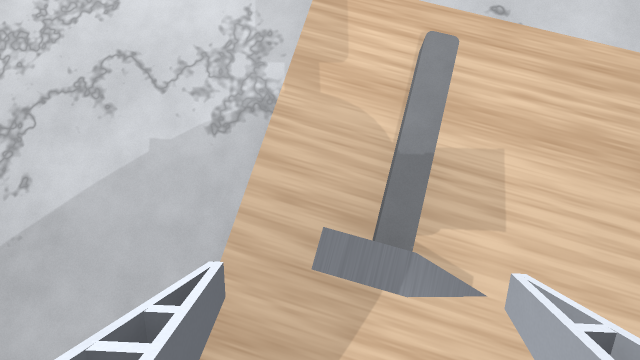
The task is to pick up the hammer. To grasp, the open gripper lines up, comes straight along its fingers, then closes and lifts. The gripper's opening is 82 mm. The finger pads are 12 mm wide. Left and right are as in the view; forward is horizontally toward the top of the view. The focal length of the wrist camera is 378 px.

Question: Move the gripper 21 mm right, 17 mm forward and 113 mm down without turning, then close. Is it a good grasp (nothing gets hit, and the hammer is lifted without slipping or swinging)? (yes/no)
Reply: no
